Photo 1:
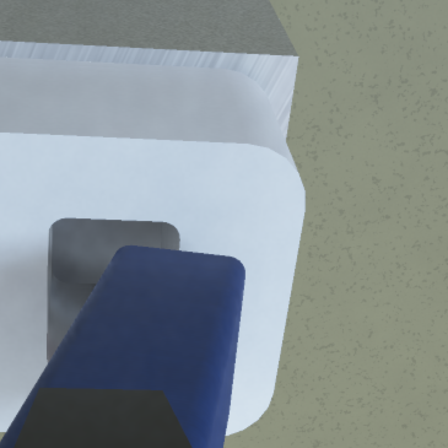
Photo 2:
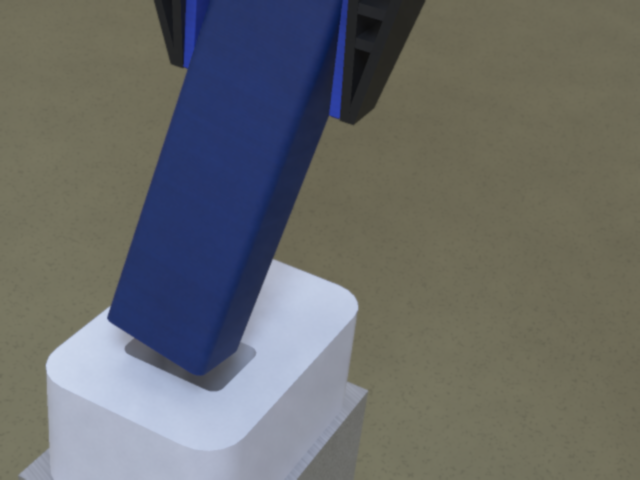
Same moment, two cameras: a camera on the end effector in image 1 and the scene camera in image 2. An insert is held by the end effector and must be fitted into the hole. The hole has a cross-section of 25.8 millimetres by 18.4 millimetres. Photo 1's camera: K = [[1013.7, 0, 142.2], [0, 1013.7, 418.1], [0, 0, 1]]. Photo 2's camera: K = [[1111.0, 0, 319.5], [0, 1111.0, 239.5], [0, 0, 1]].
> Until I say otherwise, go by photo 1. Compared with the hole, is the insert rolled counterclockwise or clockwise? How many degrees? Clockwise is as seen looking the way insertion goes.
0°
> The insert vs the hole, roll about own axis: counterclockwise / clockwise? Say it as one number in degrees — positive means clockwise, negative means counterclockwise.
0
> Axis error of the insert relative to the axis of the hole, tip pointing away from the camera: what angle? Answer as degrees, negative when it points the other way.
11
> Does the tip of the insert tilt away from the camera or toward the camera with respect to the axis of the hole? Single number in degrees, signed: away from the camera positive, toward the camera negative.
11
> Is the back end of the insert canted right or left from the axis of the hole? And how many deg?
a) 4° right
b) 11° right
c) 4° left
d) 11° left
d
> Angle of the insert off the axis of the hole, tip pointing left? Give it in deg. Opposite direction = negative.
-11
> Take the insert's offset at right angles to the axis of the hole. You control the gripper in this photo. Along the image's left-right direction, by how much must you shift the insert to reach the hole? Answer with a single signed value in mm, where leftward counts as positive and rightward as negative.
+8.3 mm
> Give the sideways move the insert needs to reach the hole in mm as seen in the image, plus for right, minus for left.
-8.3 mm
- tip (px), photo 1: (172, 339)
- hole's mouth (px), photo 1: (111, 301)
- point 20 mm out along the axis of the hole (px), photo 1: (113, 379)
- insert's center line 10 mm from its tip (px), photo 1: (162, 367)
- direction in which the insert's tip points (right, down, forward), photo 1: [0.16, -0.44, 0.89]
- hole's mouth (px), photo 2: (190, 350)
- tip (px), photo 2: (173, 333)
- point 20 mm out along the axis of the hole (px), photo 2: (194, 278)
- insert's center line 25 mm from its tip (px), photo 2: (208, 235)
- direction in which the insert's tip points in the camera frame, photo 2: [-0.34, 0.84, 0.43]
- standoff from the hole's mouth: 10.5 mm
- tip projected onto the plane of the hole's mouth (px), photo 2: (171, 370)
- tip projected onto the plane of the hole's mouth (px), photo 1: (167, 300)
